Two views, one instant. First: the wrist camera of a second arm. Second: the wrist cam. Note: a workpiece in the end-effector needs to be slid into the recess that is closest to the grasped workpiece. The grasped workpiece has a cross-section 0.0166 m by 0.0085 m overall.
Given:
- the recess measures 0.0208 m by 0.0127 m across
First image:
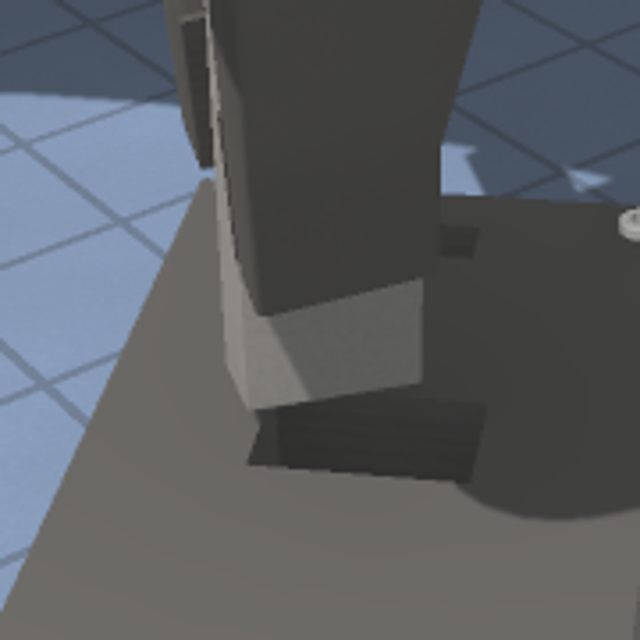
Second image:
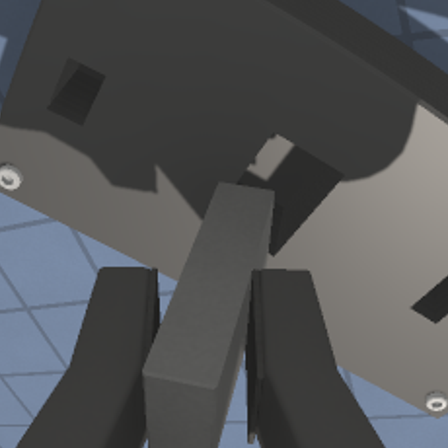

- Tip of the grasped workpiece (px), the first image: (323, 375)
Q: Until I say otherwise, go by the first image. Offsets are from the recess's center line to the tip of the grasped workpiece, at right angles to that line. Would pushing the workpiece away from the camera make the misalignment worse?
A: Yes
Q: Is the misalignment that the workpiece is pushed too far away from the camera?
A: Yes
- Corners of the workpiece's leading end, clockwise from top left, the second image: (219, 180), (275, 189), (266, 273), (215, 264)
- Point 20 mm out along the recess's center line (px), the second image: (255, 285)
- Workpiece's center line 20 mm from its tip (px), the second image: (214, 317)
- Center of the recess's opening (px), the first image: (369, 433)
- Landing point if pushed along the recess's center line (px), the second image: (248, 210)
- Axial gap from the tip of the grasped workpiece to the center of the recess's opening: 5 mm
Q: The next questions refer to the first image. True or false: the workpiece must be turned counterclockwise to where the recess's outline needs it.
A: False
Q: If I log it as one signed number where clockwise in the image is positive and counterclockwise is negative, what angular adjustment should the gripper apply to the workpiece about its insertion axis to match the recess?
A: 26.4°
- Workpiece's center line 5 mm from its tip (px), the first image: (322, 329)
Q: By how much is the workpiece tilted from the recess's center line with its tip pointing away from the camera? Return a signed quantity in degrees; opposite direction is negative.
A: -2.7
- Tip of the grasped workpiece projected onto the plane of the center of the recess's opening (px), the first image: (325, 416)
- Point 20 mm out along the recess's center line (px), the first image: (362, 249)
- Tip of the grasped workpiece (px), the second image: (243, 228)
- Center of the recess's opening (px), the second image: (274, 198)
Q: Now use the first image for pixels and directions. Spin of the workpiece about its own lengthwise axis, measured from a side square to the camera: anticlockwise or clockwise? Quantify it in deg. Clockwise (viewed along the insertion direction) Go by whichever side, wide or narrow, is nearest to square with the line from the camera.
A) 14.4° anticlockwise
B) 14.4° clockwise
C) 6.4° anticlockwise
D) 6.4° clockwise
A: A
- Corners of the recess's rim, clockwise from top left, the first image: (274, 386), (489, 403), (470, 483), (245, 464)
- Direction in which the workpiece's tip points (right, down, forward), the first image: [0.03, 0.80, 0.60]
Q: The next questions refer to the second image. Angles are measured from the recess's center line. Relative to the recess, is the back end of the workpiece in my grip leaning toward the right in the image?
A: No
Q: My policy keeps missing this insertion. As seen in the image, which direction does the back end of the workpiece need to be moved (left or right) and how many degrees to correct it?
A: Right, 2.5 degrees
